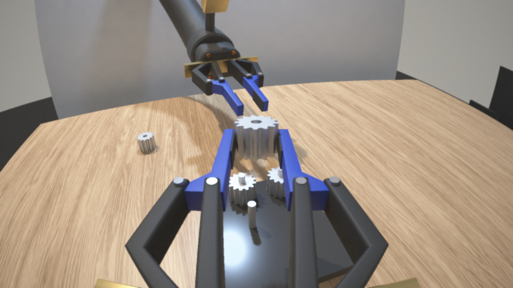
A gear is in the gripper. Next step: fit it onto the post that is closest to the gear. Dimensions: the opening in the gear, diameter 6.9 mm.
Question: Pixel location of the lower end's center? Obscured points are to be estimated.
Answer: [256, 151]
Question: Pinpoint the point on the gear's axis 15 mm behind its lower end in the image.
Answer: [256, 129]
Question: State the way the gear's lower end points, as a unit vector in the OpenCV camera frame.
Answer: [0.00, 0.91, 0.41]
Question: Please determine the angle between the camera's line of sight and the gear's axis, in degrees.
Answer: 64 deg
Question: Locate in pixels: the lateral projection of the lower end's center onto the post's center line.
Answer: [250, 143]
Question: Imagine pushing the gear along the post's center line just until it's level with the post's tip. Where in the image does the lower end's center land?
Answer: [256, 212]
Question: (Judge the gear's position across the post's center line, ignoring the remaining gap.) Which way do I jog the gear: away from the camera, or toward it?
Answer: away
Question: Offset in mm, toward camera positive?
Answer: 9 mm
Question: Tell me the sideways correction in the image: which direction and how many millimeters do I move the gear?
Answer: Left, 4 mm
